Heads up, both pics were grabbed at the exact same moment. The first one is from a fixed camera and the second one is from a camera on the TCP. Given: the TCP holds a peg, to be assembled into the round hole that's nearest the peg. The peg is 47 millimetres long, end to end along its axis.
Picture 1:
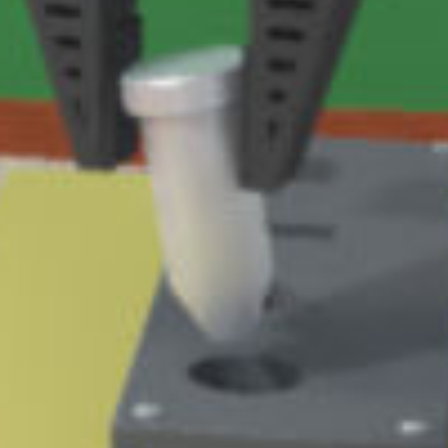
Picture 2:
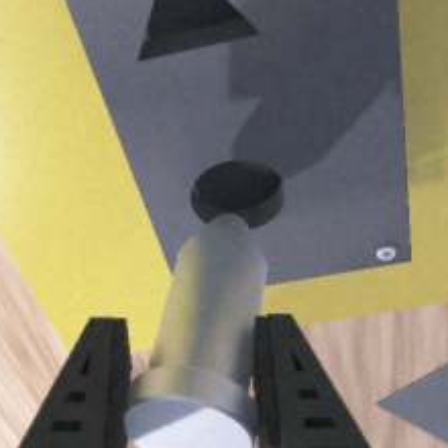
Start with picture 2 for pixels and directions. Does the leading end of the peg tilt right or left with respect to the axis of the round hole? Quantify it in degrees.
Right, 11°

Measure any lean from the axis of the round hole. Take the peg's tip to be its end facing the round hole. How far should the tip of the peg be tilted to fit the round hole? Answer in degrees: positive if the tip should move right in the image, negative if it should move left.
-11°

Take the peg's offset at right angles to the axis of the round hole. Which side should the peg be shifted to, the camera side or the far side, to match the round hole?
The camera side, 1.5 mm.
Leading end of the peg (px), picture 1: (232,336)
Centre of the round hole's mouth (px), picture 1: (245,374)
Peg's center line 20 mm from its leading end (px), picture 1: (211,220)
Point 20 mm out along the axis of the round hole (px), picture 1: (248,258)
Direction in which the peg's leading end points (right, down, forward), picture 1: [0.18, 0.97, 0.17]
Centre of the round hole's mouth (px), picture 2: (238,197)
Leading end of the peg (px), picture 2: (230,226)
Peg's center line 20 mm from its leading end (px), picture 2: (213,304)
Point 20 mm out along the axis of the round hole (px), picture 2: (244,269)
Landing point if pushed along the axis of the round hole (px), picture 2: (228,203)
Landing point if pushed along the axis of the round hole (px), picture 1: (231,375)

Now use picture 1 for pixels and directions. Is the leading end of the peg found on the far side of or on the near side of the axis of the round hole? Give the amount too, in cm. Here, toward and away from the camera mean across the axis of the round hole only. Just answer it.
Near side, 0.10 cm

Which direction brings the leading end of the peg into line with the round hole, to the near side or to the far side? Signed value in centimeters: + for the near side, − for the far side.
-0.10
